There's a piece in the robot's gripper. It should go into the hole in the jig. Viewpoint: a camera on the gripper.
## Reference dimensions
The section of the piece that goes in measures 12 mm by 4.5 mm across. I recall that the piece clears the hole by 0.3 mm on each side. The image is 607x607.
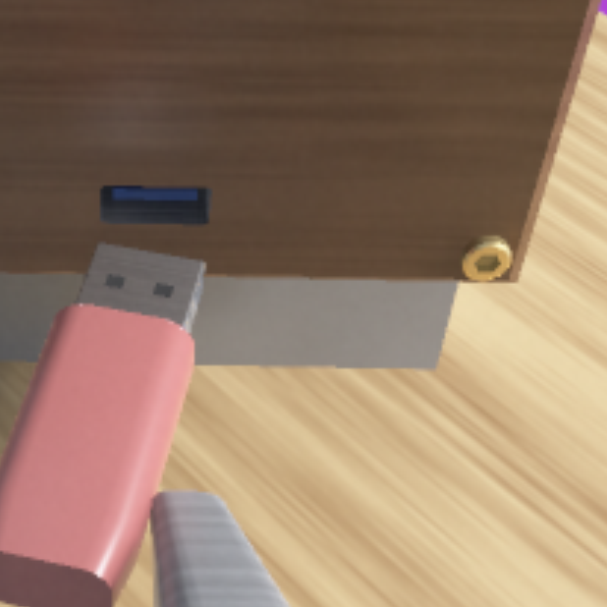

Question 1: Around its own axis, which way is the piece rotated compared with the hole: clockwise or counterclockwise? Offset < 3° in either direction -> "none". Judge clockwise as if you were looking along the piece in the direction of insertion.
none
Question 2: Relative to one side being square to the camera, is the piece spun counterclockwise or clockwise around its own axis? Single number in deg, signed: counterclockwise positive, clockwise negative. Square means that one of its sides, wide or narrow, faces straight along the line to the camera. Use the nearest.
11
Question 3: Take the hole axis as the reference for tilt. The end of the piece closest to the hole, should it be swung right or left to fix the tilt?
It should be swung left.
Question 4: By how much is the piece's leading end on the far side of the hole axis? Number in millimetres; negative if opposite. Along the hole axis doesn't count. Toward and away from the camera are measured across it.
0.5
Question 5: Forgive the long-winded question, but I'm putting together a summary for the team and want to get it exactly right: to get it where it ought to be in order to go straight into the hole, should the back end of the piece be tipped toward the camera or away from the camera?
Toward
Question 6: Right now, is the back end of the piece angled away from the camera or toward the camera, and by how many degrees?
Away from the camera, 5 degrees
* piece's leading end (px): (150, 265)
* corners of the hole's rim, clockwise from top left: (100, 185), (212, 187), (208, 225), (99, 223)
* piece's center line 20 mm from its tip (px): (106, 397)
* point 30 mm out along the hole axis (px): (164, 381)
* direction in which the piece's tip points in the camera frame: [0.26, -0.76, 0.59]
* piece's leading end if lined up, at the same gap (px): (158, 261)
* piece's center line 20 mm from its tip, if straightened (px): (156, 388)
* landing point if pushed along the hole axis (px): (147, 209)
